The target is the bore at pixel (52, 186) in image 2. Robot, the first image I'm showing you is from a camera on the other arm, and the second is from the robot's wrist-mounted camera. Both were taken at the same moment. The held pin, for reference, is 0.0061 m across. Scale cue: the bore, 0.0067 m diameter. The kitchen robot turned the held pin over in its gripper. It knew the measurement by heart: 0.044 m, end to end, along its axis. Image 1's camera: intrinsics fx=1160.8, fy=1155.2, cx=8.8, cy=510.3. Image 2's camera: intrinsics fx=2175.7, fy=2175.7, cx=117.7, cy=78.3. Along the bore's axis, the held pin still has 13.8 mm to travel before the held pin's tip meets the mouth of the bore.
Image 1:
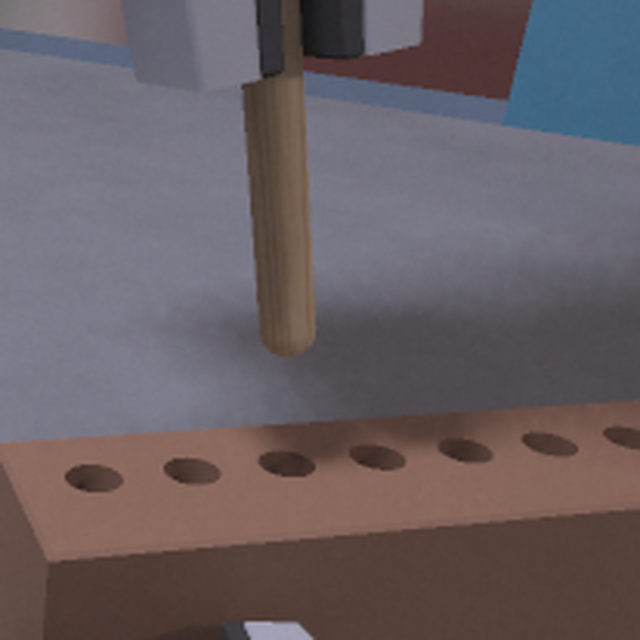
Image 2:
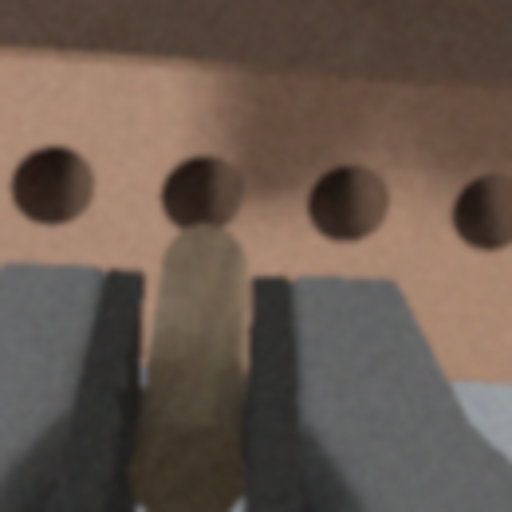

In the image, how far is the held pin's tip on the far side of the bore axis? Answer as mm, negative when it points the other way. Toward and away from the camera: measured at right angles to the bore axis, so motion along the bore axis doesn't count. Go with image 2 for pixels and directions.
+3
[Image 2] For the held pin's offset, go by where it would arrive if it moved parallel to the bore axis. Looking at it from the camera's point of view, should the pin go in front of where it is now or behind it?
front
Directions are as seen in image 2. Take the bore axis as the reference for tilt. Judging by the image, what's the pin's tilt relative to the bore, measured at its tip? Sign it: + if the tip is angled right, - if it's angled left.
8°
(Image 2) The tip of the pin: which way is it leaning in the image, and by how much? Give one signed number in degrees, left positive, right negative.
-8°
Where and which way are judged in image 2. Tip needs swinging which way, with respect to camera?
Toward the camera.
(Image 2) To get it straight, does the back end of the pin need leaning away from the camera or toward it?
Away from the camera
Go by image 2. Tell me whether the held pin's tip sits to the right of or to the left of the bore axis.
Right
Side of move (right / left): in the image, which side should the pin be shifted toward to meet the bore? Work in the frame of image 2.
Left
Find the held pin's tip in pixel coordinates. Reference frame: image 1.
(289, 355)
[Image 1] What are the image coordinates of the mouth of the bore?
(192, 471)
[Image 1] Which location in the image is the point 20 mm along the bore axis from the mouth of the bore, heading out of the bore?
(214, 308)
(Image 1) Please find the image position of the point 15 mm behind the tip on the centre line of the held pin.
(281, 223)
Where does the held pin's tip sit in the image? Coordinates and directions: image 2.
(205, 256)
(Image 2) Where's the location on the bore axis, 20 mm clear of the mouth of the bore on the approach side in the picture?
(77, 288)
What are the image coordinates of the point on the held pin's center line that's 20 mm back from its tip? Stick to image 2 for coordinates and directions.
(198, 340)
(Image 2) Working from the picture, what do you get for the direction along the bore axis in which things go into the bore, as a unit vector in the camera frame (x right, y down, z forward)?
[-0.11, -0.31, 0.94]
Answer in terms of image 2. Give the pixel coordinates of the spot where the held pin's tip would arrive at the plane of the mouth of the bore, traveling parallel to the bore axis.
(178, 189)
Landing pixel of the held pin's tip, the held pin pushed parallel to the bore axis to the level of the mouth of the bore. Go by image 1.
(270, 463)
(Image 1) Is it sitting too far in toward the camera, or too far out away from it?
Too far out away from it
